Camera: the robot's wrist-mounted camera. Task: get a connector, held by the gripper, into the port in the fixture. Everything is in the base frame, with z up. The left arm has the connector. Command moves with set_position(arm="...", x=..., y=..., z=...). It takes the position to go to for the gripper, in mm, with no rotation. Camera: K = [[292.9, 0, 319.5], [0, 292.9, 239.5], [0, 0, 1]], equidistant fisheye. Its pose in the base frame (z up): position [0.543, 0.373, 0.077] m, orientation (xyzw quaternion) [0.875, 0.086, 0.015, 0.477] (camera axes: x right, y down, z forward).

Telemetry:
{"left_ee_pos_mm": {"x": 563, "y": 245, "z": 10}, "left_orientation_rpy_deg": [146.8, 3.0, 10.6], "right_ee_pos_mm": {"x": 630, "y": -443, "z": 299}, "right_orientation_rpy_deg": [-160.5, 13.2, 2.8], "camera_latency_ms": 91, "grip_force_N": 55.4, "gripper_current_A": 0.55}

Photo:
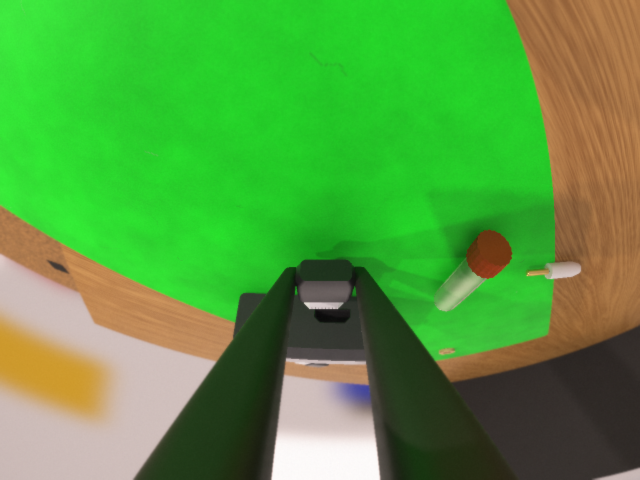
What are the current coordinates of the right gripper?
{"x": 630, "y": -443, "z": 299}

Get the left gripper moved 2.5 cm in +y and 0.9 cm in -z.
set_position(arm="left", x=563, y=270, z=1)
